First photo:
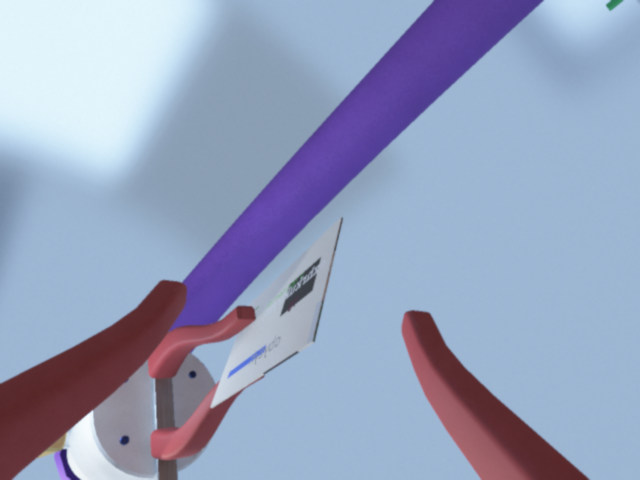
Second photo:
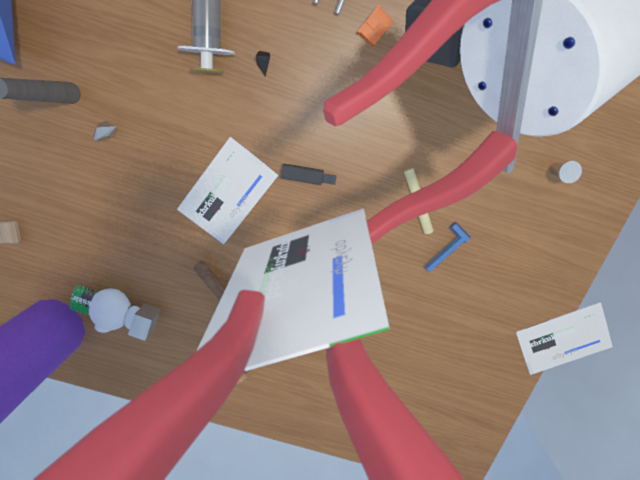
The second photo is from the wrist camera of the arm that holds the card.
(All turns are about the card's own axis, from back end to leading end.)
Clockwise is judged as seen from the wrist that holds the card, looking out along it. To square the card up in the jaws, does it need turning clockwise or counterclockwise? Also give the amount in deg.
Clockwise, 28 degrees
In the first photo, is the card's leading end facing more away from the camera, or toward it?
Toward
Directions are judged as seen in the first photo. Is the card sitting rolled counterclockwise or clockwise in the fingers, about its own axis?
Clockwise
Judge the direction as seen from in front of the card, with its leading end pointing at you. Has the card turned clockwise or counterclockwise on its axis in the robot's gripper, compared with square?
Clockwise
